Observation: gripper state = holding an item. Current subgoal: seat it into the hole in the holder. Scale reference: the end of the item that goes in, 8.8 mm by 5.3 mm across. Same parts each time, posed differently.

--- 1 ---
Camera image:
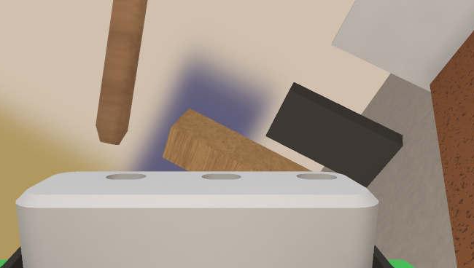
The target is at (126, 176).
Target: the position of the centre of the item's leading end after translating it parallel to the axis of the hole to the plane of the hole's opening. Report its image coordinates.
(111, 176)

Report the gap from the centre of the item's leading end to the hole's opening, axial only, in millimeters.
9.1 mm

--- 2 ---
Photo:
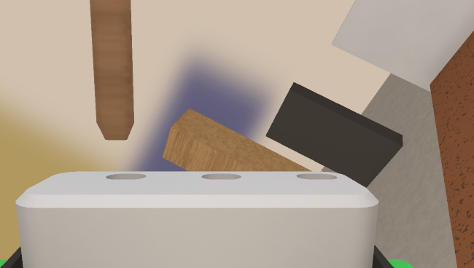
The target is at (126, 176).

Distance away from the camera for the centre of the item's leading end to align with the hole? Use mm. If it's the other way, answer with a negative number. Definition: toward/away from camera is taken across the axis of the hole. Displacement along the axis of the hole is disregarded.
8.1

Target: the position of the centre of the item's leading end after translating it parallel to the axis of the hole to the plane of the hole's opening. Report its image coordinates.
(118, 184)

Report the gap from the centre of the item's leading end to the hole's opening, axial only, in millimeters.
11.1 mm

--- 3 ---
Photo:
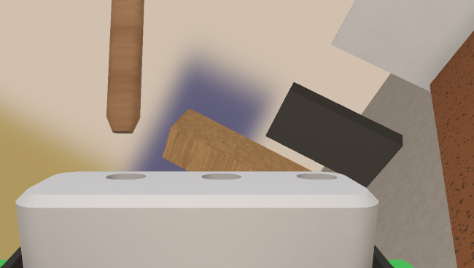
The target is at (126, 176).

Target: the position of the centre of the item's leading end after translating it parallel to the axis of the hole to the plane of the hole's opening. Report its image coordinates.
(124, 176)

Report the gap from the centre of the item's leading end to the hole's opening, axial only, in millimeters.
11.8 mm

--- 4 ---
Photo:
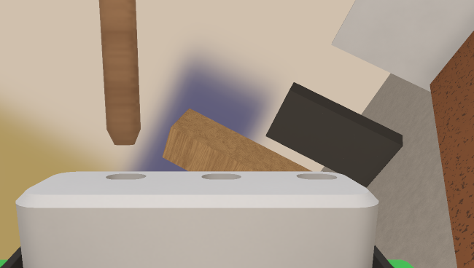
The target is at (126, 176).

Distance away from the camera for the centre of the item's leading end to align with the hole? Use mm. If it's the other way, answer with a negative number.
0.0

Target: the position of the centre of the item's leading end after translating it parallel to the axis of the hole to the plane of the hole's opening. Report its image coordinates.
(126, 176)

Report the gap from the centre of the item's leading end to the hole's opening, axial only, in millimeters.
8.7 mm

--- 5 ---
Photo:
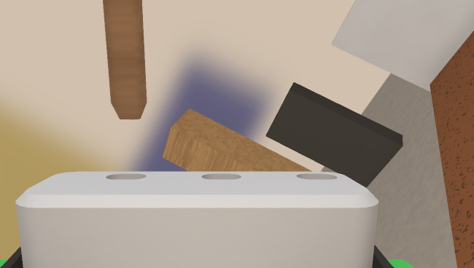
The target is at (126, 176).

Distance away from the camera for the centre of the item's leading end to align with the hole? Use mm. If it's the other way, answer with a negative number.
4.1

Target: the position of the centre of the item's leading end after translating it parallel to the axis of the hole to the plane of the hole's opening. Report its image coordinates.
(132, 179)

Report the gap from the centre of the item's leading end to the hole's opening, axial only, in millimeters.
15.7 mm

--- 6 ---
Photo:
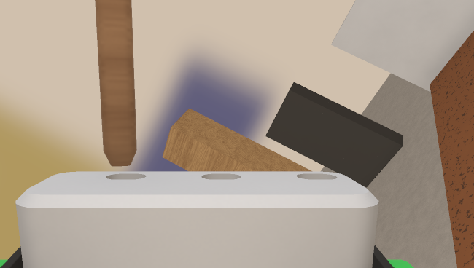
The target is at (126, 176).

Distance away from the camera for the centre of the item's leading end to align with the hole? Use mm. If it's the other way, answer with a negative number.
-2.3

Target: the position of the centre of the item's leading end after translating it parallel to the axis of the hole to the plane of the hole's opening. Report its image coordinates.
(121, 175)

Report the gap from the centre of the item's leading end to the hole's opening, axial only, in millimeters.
2.8 mm

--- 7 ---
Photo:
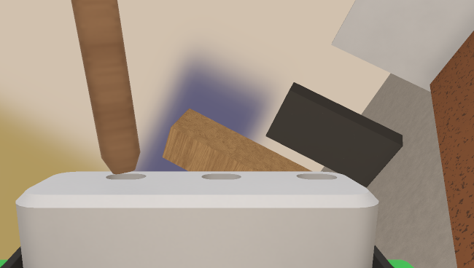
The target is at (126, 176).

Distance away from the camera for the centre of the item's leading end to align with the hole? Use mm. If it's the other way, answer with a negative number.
13.4

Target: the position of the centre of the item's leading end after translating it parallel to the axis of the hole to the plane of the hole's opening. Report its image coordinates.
(124, 188)

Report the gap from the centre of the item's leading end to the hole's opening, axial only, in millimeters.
4.3 mm

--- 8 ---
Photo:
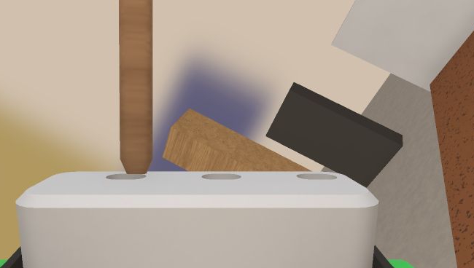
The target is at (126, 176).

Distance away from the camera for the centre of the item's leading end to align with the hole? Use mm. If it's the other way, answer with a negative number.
-1.3

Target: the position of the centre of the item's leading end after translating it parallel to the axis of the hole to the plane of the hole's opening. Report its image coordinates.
(136, 175)

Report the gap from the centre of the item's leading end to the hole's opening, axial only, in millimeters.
0.4 mm
